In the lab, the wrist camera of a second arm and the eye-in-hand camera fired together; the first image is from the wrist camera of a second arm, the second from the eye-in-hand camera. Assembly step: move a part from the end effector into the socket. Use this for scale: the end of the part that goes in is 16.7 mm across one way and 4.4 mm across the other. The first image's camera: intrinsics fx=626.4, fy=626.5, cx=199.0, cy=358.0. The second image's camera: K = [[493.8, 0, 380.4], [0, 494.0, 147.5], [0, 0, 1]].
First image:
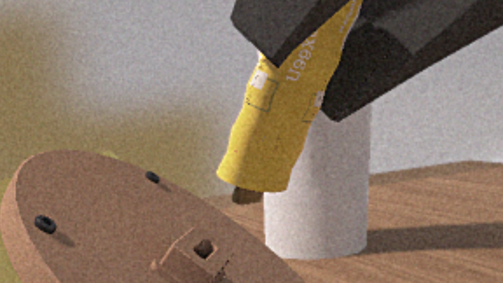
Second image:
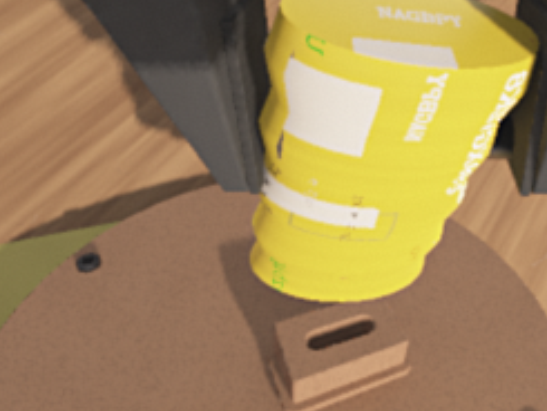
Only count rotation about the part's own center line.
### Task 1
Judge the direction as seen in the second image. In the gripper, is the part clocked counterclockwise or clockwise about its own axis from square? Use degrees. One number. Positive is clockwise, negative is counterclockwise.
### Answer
-9

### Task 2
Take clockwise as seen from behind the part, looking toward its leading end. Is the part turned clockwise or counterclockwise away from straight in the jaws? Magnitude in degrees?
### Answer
9° counterclockwise
